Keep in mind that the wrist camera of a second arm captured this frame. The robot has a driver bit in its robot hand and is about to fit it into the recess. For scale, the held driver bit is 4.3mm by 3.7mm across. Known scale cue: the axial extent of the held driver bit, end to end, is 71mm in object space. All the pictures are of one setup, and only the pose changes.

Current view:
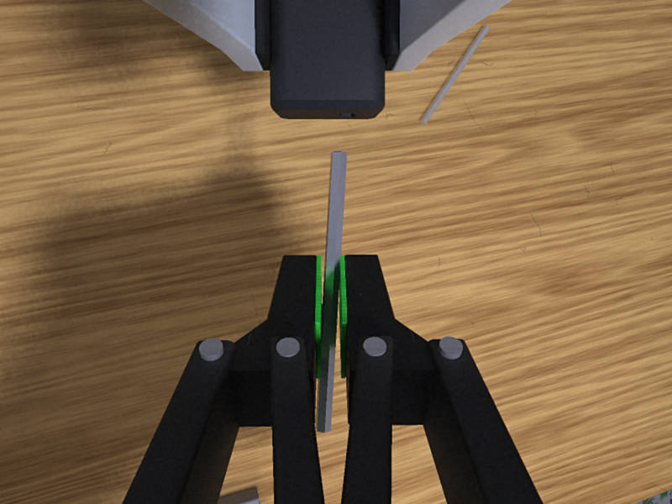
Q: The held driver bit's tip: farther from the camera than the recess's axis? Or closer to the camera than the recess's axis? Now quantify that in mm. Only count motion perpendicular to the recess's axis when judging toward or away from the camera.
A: Farther, 1.2 mm

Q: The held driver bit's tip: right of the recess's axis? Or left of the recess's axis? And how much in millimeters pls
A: Left, 2.0 mm

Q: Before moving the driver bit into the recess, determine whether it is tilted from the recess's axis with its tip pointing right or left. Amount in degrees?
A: Right, 4°

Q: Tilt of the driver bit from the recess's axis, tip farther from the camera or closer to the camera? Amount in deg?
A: Closer, 1°
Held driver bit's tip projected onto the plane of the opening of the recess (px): (338, 116)
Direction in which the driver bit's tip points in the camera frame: [0.06, -1.00, -0.06]

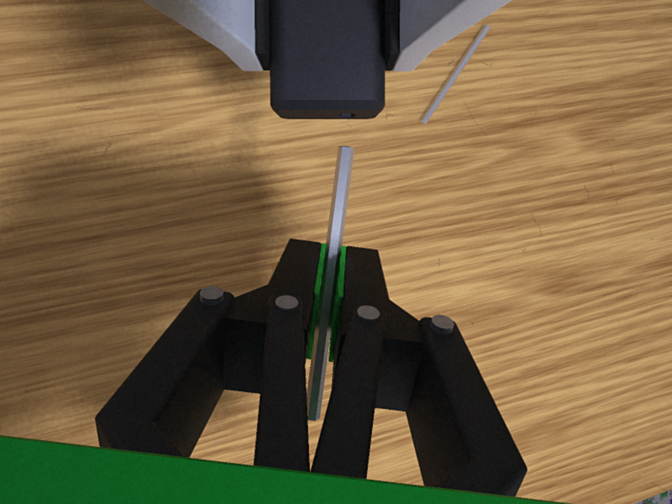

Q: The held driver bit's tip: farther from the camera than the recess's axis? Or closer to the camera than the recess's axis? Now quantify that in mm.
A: Farther, 4.8 mm

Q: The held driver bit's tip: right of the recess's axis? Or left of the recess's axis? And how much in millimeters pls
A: Left, 0.1 mm

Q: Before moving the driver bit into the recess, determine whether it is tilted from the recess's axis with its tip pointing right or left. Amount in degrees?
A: Right, 8°

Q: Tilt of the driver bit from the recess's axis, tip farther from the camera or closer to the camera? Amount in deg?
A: 0°
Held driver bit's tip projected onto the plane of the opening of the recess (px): (346, 119)
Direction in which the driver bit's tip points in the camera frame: [0.13, -0.99, -0.04]

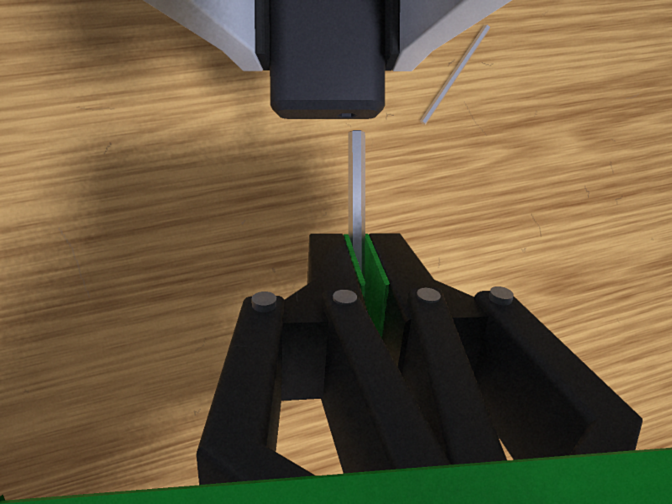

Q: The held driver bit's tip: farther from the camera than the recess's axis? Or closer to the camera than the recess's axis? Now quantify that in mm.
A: Farther, 0.2 mm

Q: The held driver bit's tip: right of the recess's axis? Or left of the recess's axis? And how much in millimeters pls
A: Right, 2.4 mm

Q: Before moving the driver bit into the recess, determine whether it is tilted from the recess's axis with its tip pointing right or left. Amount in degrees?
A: 0°

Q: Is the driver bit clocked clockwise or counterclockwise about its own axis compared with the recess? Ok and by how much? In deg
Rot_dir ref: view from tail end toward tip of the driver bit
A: Counterclockwise, 1°

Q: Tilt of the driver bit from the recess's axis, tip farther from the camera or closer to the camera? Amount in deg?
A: 0°
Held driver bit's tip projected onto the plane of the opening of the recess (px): (356, 115)
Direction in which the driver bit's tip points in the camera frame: [0.00, -1.00, -0.03]

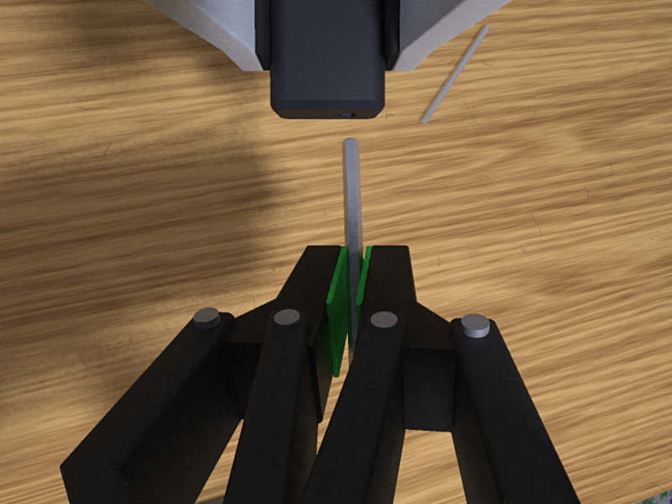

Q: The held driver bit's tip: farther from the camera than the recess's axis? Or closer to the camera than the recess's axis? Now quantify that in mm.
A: Closer, 1.1 mm

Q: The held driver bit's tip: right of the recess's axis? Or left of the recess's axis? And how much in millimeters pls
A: Right, 0.8 mm

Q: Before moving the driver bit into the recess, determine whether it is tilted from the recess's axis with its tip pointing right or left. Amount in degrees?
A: Left, 2°

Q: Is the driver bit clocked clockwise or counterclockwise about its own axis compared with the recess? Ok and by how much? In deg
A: Counterclockwise, 4°

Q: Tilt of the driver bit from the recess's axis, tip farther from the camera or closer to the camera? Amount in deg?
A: Farther, 13°
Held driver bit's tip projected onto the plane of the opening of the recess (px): (350, 114)
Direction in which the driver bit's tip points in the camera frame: [-0.03, -0.98, 0.19]

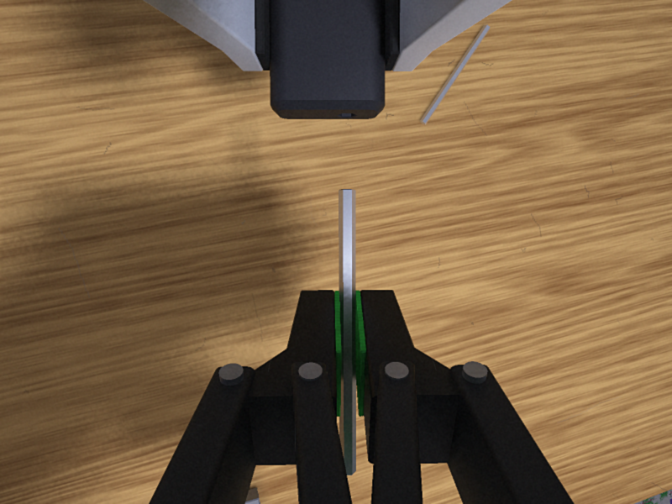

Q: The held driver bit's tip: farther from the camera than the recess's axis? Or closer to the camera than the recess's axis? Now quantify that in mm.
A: 0.0 mm

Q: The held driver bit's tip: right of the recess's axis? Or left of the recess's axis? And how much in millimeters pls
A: 0.0 mm

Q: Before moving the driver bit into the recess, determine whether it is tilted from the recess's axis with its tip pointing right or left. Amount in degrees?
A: 0°

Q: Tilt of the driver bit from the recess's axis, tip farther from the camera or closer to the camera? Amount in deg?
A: 0°
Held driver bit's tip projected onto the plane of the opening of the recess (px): (346, 115)
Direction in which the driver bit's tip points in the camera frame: [0.00, -1.00, -0.03]

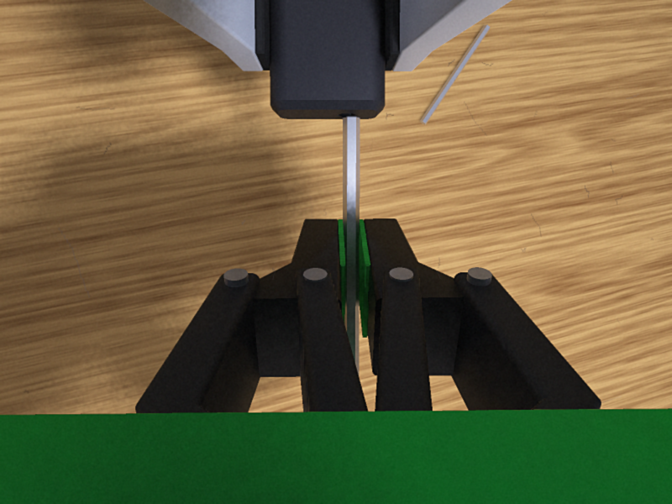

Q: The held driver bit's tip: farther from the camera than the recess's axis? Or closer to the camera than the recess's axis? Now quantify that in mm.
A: Closer, 2.3 mm

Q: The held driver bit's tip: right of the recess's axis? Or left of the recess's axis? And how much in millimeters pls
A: Right, 1.1 mm

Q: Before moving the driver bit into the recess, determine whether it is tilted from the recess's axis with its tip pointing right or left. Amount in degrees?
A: 0°

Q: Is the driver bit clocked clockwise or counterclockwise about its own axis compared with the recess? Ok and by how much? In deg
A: 0°

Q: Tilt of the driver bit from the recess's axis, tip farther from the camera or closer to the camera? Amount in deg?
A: Closer, 5°
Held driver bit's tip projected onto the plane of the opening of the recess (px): (351, 113)
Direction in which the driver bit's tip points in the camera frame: [0.00, -0.99, -0.12]

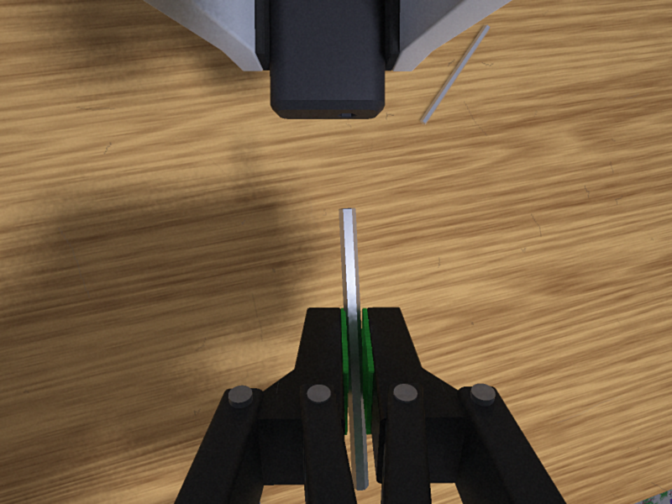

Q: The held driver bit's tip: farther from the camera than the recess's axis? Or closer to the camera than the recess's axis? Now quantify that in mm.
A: 0.0 mm

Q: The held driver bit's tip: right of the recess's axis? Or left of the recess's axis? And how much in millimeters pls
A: 0.0 mm

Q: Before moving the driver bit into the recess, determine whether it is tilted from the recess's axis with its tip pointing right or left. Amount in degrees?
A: Left, 3°

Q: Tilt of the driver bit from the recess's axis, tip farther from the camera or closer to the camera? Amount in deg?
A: Closer, 1°
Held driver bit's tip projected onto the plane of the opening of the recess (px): (346, 115)
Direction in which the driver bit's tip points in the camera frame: [-0.05, -1.00, -0.05]

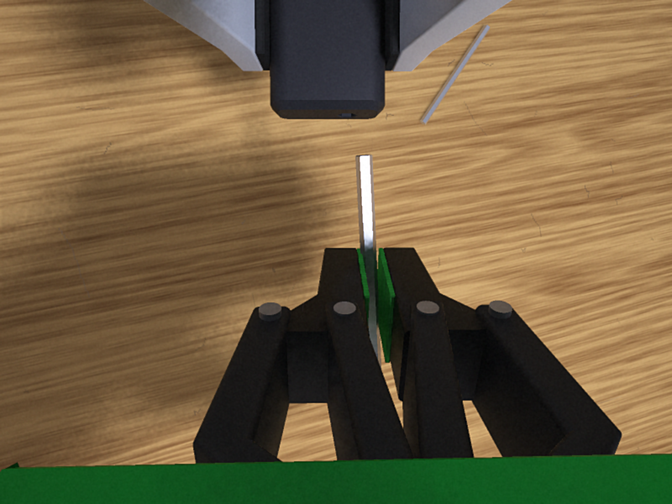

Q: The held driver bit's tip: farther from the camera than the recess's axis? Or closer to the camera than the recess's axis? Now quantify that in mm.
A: 0.0 mm

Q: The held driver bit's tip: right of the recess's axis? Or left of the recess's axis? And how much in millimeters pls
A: Right, 4.1 mm

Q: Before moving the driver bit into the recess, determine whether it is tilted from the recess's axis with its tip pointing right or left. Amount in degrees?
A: Left, 3°

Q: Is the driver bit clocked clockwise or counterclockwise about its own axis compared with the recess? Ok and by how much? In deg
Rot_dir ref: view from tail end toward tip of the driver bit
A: Clockwise, 1°

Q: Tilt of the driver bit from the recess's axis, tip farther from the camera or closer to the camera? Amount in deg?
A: Closer, 12°
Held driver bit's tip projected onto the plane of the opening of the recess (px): (363, 115)
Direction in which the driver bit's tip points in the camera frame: [-0.06, -0.97, -0.24]
